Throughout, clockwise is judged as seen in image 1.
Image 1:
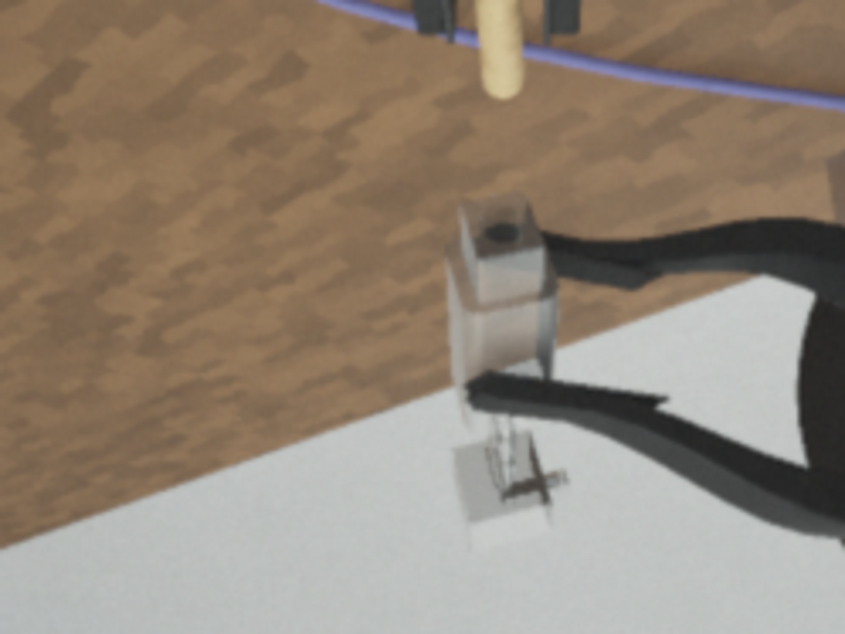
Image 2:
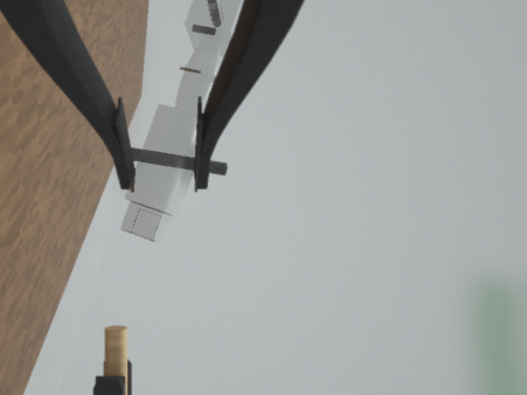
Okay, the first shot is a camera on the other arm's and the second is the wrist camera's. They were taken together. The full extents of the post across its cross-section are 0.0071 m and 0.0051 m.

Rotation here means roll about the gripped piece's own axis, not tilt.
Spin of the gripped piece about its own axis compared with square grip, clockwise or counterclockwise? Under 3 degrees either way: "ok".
counterclockwise
